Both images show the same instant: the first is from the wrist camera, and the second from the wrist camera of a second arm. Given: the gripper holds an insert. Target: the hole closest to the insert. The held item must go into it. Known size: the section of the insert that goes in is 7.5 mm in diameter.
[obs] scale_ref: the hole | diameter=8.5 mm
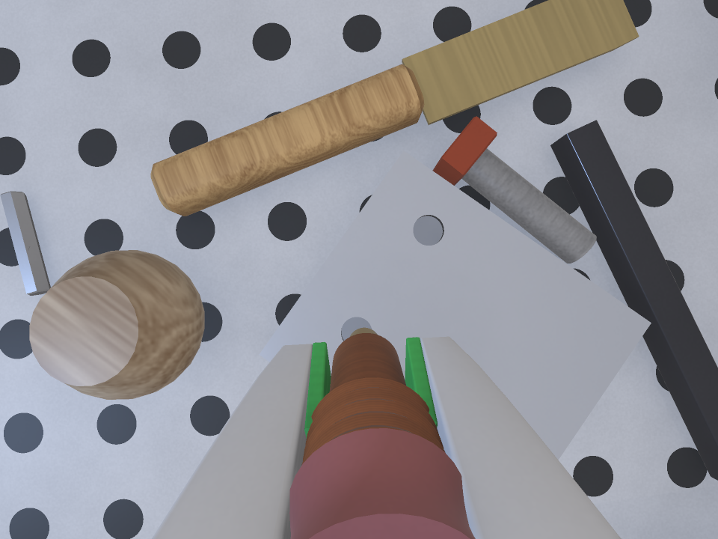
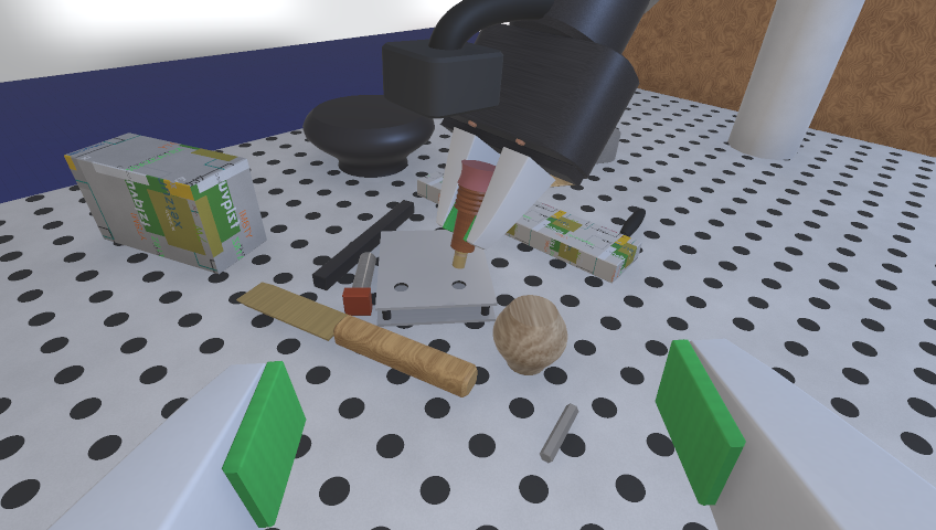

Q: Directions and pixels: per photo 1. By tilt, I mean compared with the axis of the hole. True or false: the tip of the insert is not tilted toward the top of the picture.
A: False
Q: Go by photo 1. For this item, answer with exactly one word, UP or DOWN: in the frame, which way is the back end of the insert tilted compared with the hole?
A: DOWN
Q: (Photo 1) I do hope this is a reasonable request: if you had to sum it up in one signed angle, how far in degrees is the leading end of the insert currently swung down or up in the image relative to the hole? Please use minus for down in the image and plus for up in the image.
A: +14°
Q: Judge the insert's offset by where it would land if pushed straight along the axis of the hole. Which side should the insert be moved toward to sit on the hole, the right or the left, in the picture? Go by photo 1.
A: left
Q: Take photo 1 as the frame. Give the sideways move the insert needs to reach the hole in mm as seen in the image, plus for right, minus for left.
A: -1.9 mm
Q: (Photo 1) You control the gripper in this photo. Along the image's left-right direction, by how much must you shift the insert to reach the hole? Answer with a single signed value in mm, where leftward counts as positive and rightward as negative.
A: +1.9 mm
